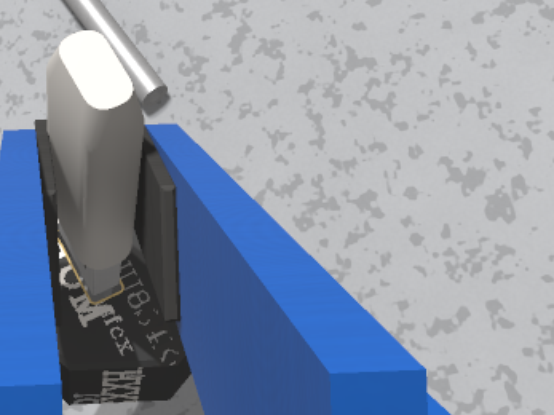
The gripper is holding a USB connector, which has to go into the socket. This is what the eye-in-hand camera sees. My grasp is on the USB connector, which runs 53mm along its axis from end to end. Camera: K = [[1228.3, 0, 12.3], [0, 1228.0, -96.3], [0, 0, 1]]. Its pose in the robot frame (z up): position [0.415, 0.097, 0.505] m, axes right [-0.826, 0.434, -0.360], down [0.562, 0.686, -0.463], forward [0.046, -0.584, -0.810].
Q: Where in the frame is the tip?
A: (88, 255)

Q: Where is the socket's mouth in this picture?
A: (88, 260)

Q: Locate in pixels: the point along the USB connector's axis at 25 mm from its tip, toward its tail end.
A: (91, 179)

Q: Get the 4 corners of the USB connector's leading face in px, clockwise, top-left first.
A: (57, 228), (83, 216), (119, 284), (93, 296)

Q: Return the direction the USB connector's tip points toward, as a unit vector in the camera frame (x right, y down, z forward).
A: [0.03, 0.64, 0.77]

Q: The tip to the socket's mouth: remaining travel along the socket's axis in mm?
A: 1.0 mm

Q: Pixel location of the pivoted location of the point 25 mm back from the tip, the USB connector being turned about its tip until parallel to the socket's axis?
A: (91, 179)

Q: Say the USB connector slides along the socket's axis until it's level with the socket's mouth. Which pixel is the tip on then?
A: (88, 258)

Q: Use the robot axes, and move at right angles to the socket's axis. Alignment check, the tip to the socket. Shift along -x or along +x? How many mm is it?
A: 0.0 mm

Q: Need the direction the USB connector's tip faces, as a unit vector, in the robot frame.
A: [0.37, 0.00, -0.93]

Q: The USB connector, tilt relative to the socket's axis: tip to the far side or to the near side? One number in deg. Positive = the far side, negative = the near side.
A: 0

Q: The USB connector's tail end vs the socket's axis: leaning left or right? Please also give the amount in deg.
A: 0 deg

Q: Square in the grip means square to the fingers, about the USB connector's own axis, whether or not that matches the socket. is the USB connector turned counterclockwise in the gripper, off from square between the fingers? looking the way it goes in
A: yes

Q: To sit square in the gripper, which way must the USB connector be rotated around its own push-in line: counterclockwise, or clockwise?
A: It must be rotated clockwise, by 23 degrees.

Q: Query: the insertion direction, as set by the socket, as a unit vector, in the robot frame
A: [0.37, 0.00, -0.93]

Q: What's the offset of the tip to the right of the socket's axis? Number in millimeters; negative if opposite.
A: -0.1

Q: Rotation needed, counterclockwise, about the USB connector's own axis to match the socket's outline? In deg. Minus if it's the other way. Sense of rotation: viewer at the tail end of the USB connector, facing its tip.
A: 0

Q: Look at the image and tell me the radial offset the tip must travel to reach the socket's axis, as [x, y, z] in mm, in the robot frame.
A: [0.0, 0.3, 0.0]

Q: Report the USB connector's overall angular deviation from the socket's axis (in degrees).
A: 0
